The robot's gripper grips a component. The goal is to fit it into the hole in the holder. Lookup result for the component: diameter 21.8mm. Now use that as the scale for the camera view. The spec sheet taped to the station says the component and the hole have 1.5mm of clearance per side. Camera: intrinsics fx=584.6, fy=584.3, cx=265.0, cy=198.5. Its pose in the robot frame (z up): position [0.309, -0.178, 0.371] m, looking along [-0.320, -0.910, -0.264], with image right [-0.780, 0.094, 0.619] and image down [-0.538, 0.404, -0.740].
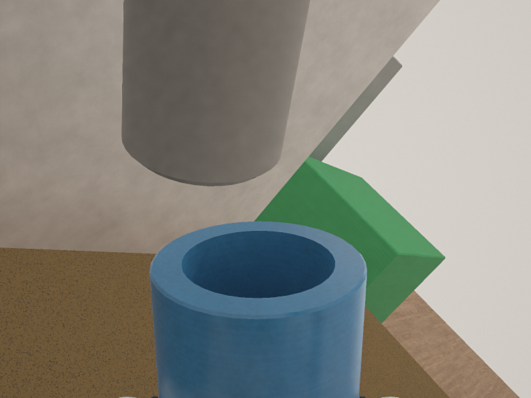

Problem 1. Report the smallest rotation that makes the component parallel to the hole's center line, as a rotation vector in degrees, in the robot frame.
[12, 7, -8]
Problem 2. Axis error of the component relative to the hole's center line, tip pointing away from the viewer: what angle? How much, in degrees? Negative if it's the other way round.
14
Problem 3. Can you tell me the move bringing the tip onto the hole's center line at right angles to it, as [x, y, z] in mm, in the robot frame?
[-6.8, -6.3, 4.7]
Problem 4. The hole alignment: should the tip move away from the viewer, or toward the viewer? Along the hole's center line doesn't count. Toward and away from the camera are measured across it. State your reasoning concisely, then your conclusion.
Tip at (202, 148), hole at (258, 260)
Gap along the axis ≈ 20.4 mm
Pushed straight in, it lands at (207, 280)
Its miss has a component of 19.2 px toward the viewer
Scale that way ≈ 2.88 px/mm
Offset = 19.2 / 2.88 = 6.7 mm
Answer: Away
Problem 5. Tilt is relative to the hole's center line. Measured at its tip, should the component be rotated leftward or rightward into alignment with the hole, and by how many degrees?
Rightward, 8°
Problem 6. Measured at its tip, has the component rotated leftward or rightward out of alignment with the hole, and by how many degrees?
Leftward, 8°
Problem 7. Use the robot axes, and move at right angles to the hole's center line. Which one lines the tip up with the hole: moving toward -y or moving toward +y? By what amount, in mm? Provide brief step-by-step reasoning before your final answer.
Move to the right ≈ 8.0 mm, along [-0.79, 0.03, 0.62]
Move away from the viewer ≈ 6.6 mm, along [-0.07, -1.00, -0.04]
y: 8.0 × 0.03 + 6.6 × -1.0 = -6.4 mm
Answer: -y, 6.4 mm
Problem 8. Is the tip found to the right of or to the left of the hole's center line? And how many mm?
Left, 8.0 mm
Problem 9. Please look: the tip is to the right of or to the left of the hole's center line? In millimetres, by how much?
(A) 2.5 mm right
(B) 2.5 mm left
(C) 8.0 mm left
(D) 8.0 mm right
C
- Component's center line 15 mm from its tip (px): (213, 43)
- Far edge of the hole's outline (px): (255, 230)
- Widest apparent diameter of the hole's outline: 154 px
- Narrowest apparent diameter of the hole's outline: 67 px
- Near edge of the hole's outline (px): (262, 298)
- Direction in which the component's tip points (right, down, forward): [-0.15, 0.83, 0.54]
